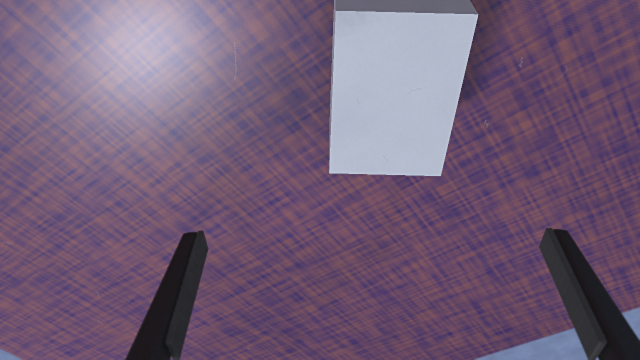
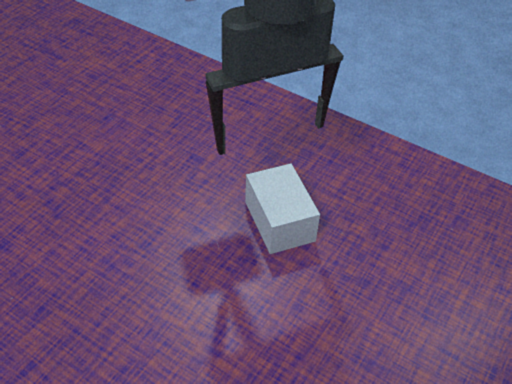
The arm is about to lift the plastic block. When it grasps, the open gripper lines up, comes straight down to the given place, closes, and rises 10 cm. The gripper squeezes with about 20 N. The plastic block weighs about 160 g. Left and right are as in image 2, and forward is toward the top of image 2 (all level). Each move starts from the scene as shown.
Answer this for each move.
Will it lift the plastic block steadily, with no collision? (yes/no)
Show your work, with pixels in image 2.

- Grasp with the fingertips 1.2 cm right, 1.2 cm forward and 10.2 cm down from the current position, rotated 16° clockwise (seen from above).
Open fingertips: (233, 204) and (321, 197)
Their height above the table: 2.2 cm
Way in: clear.
The fingers overlap it by 2.2 cm from their tips.
Width at the pads: 5.4 cm
Once gripped, the pads press on it about 10° from head-on.
Weight: about 160 g
Center of mass: (280, 207), 1.0 cm horizontally from the middle of where it's gripped
The pads can hold that.
Answer: yes

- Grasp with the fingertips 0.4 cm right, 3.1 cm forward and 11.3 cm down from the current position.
Open fingertips: (229, 206) and (308, 183)
Their height above the table: 1.1 cm
Way in: clear.
The fingers overlap it by 3.3 cm from their tips.
Width at the pads: 5.2 cm
Once gripped, the pads press on it head-on.
Weight: about 160 g
Center of mass: (280, 207), 3.1 cm horizontally from the middle of where it's gripped
The pads can hold that.
Answer: yes

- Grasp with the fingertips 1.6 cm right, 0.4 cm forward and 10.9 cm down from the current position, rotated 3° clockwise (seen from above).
Open fingertips: (239, 221) and (322, 200)
Their height above the table: 1.6 cm
Way in: clear.
The fingers overlap it by 2.9 cm from their tips.
Width at the pads: 5.1 cm
Once gripped, the pads press on it head-on.
Weight: about 160 g
Center of mass: (280, 207), 0.2 cm horizontally from the middle of where it's gripped
The pads can hold that.
Answer: yes

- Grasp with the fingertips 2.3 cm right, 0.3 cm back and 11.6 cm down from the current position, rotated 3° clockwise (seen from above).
Open fingertips: (245, 231) and (328, 209)
Their height above the table: 0.8 cm
Way in: clear.
The fingers overlap it by 3.6 cm from their tips.
Width at the pads: 5.2 cm
Once gripped, the pads press on it head-on.
Weight: about 160 g
Center of mass: (280, 207), 0.8 cm horizontally from the middle of where it's gripped
The pads can hold that.
Answer: yes

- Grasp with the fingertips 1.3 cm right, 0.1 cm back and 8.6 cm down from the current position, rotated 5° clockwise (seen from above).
Open fingertips: (235, 209) and (322, 190)
Their height above the table: 3.8 cm
Way in: clear.
The fingers overlap it by 0.6 cm from their tips.
Width at the pads: 5.2 cm
Once gripped, the pads press on it head-on.
Weight: about 160 g
Center of mass: (280, 207), 0.3 cm horizontally from the middle of where it's gripped
The pads can hold that.
Answer: yes
